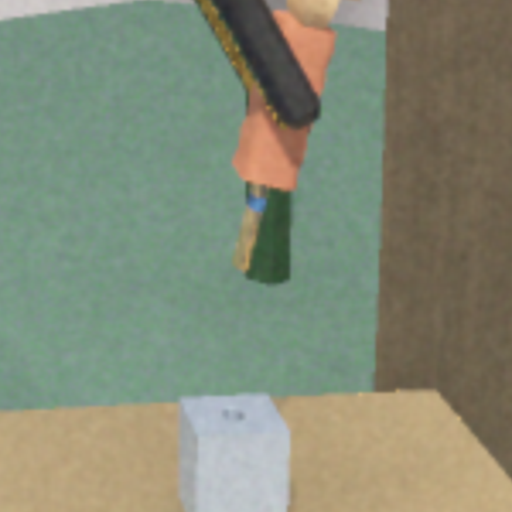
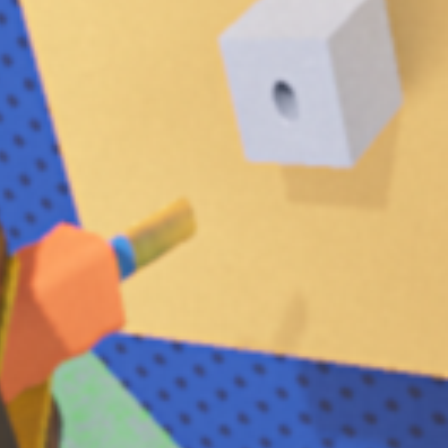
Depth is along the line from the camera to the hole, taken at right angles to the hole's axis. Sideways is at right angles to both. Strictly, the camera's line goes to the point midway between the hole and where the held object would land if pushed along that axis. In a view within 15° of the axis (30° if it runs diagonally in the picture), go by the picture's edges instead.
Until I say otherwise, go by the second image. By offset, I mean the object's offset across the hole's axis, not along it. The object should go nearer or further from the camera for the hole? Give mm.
Nearer, 1.9 mm.
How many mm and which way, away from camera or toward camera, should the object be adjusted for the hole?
1.9 mm toward the camera.
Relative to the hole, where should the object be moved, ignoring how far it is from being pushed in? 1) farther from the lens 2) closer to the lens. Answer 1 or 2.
2
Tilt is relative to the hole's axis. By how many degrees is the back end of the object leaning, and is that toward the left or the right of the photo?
12°, toward the left.
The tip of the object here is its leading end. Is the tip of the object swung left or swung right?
It's swung right.
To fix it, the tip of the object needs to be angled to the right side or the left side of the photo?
It needs to be angled to the left side.
